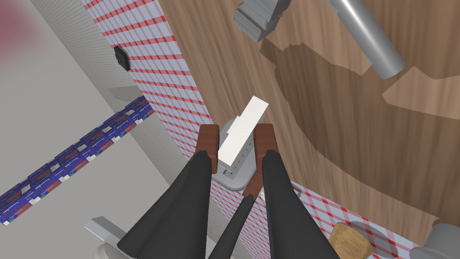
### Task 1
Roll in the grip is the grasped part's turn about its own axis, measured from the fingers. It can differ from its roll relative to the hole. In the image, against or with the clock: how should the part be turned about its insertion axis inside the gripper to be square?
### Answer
against the clock
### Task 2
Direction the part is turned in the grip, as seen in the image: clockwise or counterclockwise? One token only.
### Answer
clockwise
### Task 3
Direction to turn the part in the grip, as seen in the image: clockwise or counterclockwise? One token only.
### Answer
counterclockwise
